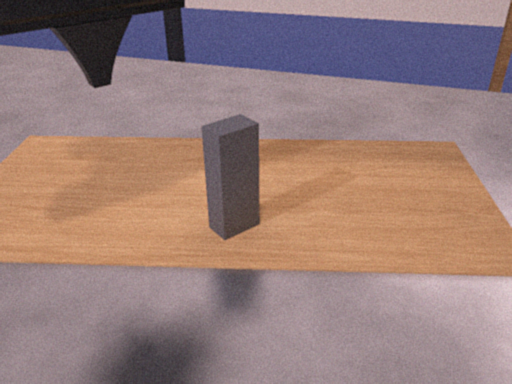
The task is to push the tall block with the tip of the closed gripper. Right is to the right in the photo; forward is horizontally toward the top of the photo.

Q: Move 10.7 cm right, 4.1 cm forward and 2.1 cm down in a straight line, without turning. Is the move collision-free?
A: Yes
